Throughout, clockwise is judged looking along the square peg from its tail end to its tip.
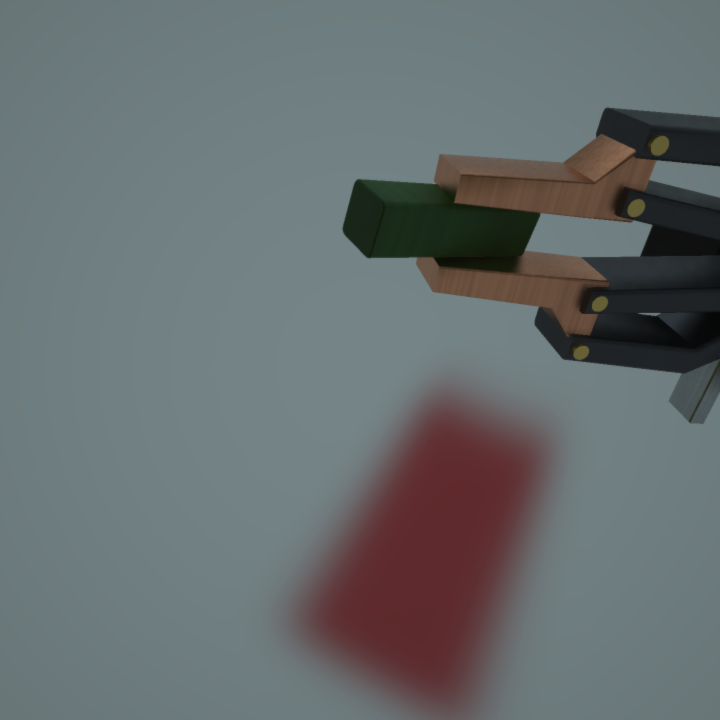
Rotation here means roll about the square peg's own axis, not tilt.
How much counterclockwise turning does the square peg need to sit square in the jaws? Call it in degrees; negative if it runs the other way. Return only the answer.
-7

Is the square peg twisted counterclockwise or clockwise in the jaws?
Counterclockwise
